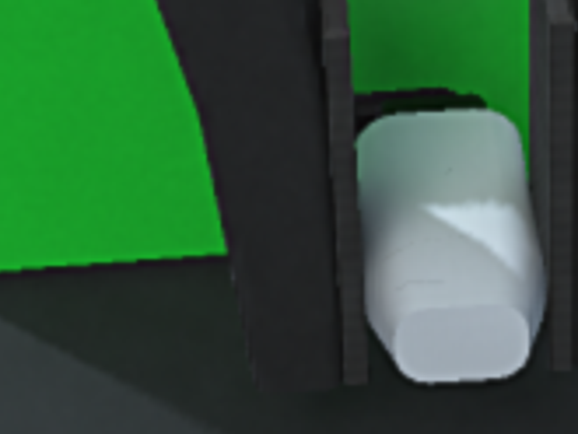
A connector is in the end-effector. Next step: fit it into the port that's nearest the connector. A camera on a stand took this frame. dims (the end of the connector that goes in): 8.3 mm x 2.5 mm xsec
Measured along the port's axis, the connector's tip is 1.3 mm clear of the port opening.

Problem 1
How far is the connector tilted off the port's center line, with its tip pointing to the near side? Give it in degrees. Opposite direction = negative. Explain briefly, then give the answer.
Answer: Tip at (431, 109)
30 mm back along its center line: (460, 331)
If it were straight, that would be at (460, 331)
The difference has a component of 0.0 px to the far side
At about 13.1 px/mm, that's 0.0 / 13.1 = 0.0 mm
Its tail end leans asin(0.0 / 30) = 0° that way
Answer: 0

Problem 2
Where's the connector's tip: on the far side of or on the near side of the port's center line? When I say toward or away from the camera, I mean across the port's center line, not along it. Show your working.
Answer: Tip at (431, 109), port at (400, 113)
Gap along the axis ≈ 1.3 mm
Pushed straight in, it lands at (430, 100)
Its miss has a component of 9.0 px to the near side
Scale that way ≈ 11.73 px/mm
Offset = 9.0 / 11.73 = 0.8 mm
Answer: near side

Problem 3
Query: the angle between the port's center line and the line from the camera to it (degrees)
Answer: 29

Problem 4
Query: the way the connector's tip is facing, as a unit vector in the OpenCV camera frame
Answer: [-0.04, -0.36, 0.93]
